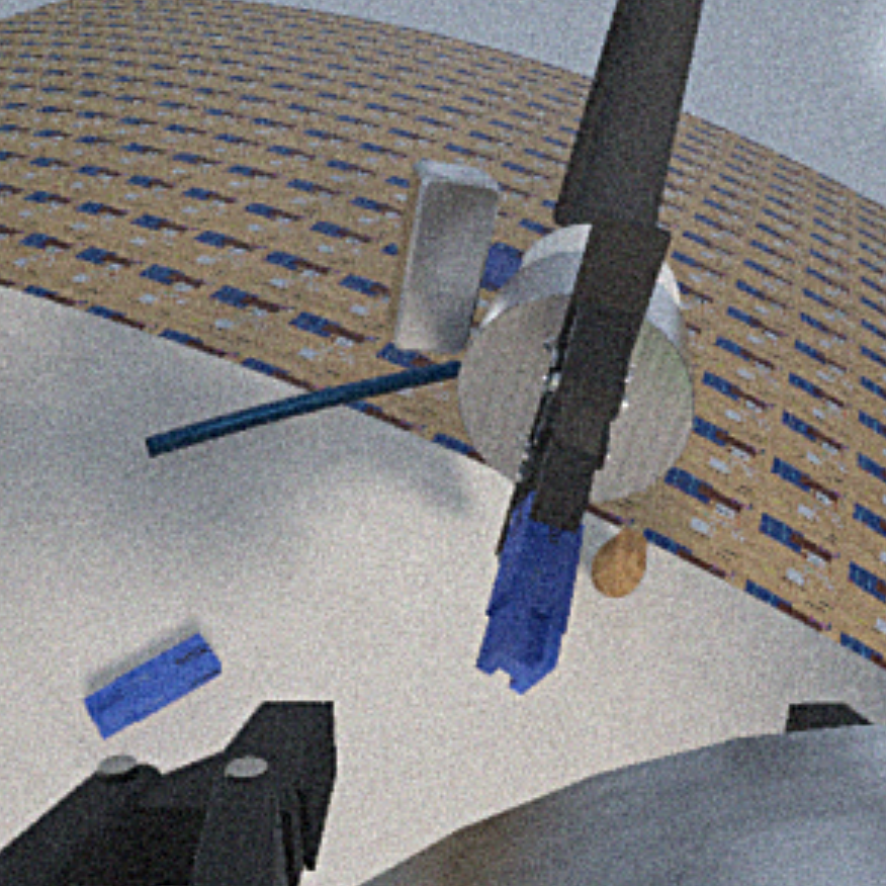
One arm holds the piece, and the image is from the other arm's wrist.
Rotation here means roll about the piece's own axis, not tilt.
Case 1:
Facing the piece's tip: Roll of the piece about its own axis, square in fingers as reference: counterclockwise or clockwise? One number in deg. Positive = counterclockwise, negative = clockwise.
-21
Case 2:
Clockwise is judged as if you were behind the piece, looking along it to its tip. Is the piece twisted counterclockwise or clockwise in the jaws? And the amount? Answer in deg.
counterclockwise, 21 deg
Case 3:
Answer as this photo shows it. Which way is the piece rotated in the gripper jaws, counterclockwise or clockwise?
clockwise
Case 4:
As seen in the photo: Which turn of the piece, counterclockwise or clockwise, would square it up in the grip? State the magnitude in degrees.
counterclockwise, 21 deg
